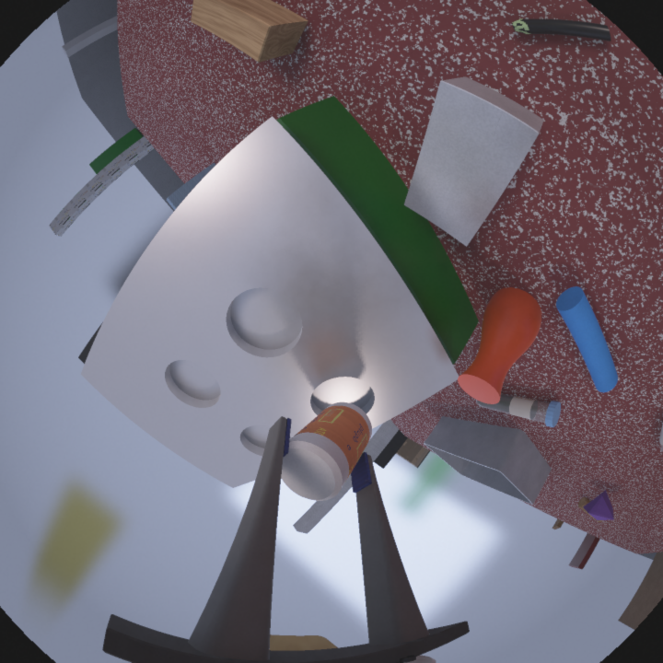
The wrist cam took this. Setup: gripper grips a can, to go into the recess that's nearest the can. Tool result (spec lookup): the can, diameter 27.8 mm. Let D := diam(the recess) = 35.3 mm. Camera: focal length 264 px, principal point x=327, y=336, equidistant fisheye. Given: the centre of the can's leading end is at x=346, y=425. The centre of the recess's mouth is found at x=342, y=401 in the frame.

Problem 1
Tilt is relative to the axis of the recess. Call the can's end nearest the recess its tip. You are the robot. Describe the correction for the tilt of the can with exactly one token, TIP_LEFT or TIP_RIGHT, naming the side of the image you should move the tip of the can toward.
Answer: TIP_LEFT

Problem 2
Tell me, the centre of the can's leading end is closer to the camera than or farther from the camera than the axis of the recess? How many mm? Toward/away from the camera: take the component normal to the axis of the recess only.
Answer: farther, 3.2 mm

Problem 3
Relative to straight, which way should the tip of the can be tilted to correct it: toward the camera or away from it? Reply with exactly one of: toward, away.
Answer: toward

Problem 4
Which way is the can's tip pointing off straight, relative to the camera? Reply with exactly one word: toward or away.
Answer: away

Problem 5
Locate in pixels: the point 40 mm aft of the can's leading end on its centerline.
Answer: x=312, y=467

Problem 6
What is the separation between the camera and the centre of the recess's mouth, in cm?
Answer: 14.5 cm

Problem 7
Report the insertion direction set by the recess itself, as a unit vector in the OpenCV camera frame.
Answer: [-0.03, -0.50, 0.86]

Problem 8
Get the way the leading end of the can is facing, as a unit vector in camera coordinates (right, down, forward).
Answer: [0.39, -0.12, 0.91]

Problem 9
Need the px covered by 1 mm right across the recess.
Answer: 1.8

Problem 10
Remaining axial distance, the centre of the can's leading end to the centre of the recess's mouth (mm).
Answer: 14.7 mm

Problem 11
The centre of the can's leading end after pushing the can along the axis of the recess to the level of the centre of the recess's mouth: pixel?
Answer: x=344, y=405

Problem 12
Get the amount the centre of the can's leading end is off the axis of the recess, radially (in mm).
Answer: 3.3 mm
